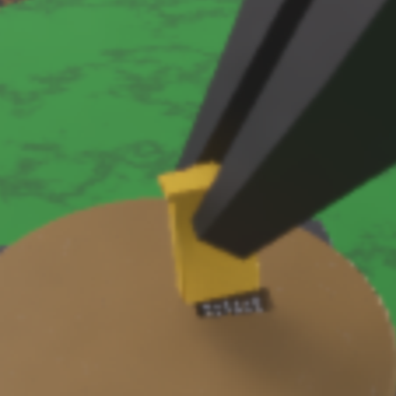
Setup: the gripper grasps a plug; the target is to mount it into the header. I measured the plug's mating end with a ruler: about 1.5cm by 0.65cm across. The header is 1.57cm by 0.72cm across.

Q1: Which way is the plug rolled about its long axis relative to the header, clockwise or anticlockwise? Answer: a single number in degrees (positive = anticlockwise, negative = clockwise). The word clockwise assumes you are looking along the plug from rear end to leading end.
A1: 3
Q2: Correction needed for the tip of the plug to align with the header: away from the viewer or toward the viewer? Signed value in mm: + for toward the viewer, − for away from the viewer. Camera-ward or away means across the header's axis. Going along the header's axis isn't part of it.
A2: -1
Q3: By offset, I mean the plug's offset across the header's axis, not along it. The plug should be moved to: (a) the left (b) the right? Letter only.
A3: b
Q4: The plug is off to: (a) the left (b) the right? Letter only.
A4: a
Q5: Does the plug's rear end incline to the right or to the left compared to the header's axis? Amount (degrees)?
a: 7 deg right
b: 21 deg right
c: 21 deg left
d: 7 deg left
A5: d
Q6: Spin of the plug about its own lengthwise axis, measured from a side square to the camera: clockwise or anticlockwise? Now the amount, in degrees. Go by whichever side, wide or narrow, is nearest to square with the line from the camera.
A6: anticlockwise, 13 deg
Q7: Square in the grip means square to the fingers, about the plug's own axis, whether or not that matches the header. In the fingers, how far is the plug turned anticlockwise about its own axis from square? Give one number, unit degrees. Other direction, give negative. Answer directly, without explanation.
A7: 2
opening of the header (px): (233, 302)
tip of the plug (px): (218, 288)
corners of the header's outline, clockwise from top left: (191, 293), (267, 286), (276, 310), (197, 318)
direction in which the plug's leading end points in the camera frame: [0.05, 0.76, 0.64]
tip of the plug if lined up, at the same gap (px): (234, 287)
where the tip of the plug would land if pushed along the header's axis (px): (217, 303)
